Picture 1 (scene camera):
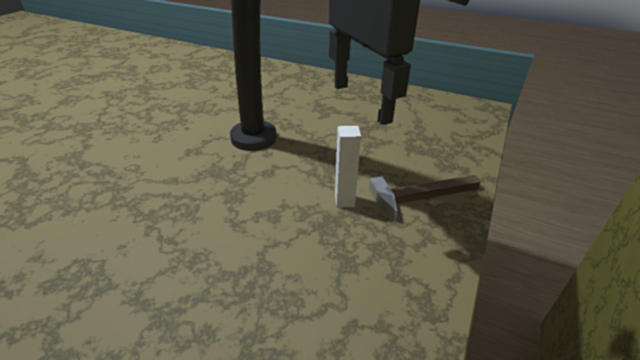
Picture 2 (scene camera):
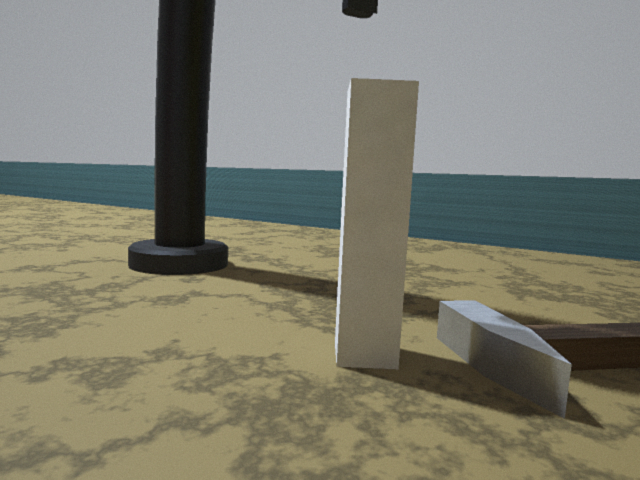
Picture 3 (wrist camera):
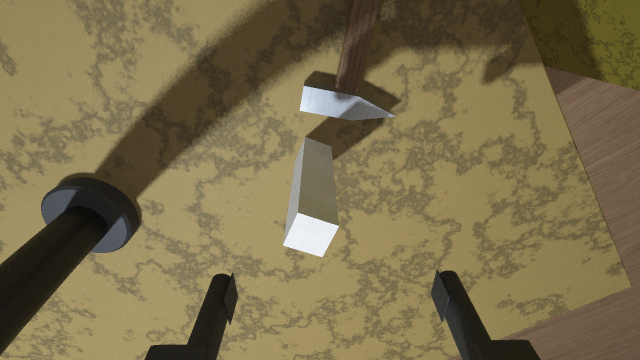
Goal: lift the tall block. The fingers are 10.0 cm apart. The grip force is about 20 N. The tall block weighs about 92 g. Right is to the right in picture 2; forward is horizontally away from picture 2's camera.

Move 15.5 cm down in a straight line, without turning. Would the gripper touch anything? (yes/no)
yes
